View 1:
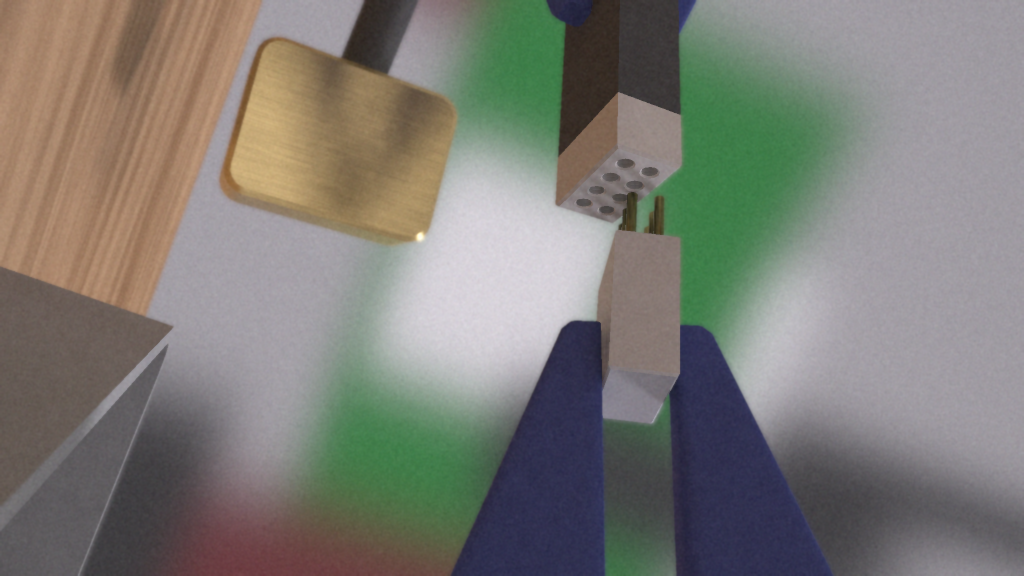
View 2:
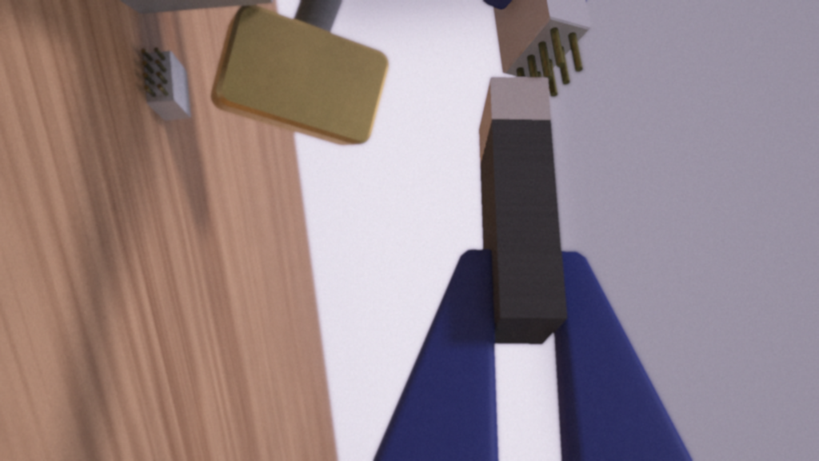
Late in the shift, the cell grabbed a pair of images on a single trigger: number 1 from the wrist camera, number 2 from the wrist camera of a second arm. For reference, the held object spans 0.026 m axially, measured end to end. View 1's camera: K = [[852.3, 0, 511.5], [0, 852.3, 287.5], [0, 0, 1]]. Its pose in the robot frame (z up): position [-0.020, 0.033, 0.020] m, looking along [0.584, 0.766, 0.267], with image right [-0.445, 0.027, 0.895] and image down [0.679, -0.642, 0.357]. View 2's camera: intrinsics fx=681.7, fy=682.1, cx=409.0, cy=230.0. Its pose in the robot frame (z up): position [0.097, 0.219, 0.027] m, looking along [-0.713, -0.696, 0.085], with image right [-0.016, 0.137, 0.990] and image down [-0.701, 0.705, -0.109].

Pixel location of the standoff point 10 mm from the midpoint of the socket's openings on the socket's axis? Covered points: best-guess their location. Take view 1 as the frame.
(614, 257)

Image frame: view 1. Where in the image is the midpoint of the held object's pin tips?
(638, 220)

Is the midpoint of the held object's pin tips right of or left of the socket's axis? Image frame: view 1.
right

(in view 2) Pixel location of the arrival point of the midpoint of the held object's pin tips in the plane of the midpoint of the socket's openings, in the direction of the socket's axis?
(551, 90)

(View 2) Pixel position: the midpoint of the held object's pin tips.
(551, 86)

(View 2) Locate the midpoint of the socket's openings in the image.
(510, 103)

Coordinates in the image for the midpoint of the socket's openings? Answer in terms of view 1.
(615, 188)

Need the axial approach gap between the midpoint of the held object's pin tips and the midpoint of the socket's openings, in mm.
0.7 mm

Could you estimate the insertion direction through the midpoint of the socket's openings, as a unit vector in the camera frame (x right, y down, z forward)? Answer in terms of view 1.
[0.07, -0.90, 0.44]

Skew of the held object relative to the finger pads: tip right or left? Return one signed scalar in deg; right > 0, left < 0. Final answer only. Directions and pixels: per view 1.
5

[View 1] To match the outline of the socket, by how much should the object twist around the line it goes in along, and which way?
Clockwise, 22°.

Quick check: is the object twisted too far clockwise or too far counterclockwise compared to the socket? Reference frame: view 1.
counterclockwise

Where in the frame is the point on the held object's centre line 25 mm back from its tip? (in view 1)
(632, 390)

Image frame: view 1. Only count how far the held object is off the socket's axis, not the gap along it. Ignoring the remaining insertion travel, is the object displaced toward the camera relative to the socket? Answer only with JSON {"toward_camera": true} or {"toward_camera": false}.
{"toward_camera": false}

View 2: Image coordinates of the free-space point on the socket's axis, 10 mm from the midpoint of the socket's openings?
(508, 54)

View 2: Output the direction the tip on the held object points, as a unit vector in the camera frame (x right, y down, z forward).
[0.06, 0.90, -0.42]

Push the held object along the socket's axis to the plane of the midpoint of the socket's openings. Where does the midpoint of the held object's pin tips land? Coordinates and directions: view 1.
(638, 215)

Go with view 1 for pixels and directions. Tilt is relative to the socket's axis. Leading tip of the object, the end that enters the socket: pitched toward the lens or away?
Away

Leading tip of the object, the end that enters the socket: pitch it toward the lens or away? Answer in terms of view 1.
Toward the lens
